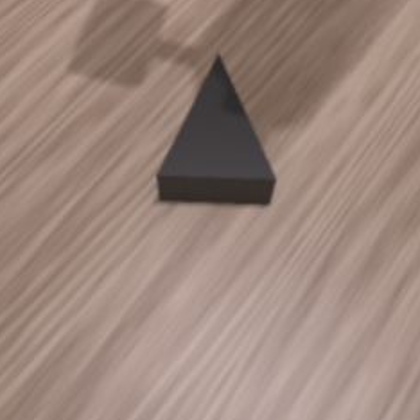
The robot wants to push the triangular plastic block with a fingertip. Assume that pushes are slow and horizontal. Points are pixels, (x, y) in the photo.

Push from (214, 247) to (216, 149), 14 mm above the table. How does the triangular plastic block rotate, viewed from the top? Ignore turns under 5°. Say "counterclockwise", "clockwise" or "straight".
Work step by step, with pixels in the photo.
In the photo, it goes mostly up.
The center of mass is at (216, 147).
The push's line passes through the center of mass.
Pushing up, through the center of mass, slides it with almost no turn.
Answer: straight
